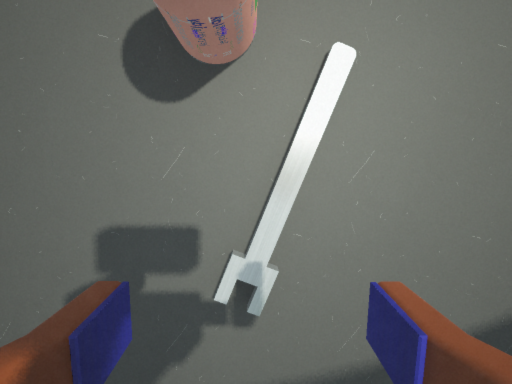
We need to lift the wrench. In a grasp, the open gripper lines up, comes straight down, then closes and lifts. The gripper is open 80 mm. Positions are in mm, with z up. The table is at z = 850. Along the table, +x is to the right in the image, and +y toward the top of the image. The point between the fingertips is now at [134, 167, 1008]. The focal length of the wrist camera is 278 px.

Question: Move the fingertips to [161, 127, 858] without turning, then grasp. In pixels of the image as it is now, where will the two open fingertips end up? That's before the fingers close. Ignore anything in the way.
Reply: [236, 257] and [326, 257]

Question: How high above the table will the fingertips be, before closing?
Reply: 8 mm

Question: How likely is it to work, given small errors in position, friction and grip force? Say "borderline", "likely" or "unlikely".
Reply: unlikely

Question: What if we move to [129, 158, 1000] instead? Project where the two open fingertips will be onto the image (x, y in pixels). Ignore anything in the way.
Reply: [127, 322] and [344, 322]

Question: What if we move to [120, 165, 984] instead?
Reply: [123, 284] and [313, 284]
